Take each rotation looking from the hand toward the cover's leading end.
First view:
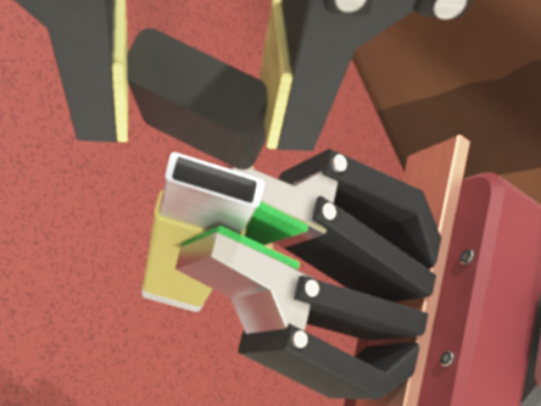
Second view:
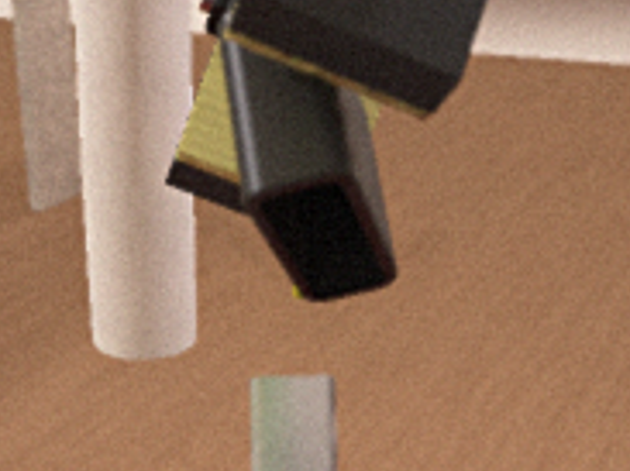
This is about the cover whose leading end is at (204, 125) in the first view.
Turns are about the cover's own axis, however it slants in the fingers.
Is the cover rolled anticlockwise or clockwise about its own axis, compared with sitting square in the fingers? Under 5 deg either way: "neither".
clockwise
